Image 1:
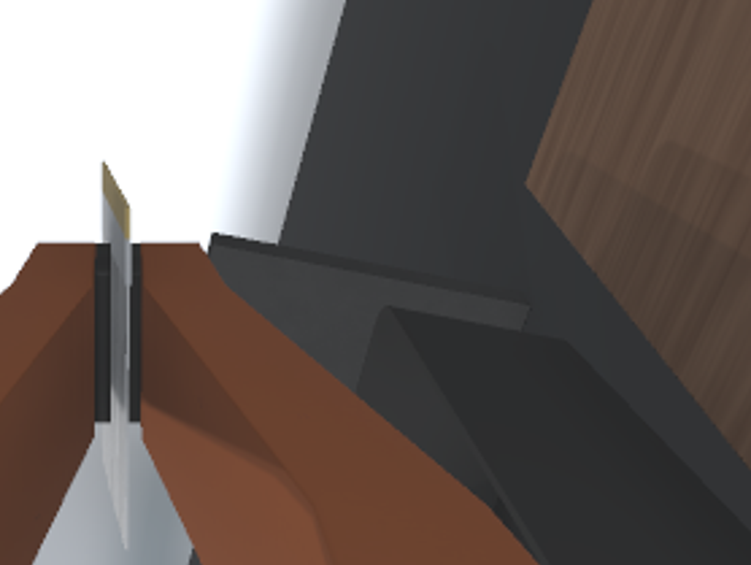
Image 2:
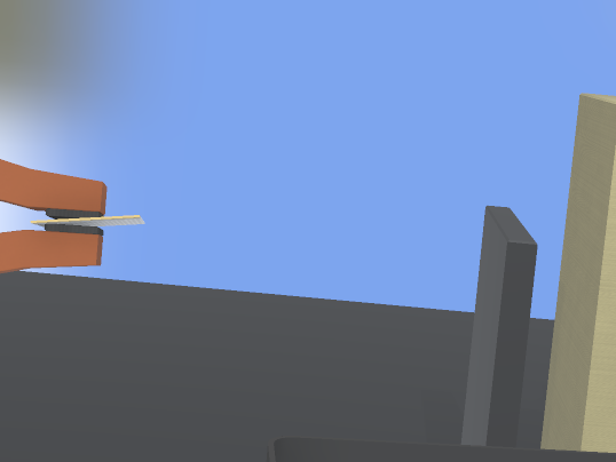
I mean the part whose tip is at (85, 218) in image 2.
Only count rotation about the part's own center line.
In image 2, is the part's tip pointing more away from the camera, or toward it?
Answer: Toward
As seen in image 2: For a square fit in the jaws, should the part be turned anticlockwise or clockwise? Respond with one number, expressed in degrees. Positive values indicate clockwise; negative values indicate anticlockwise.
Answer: 7
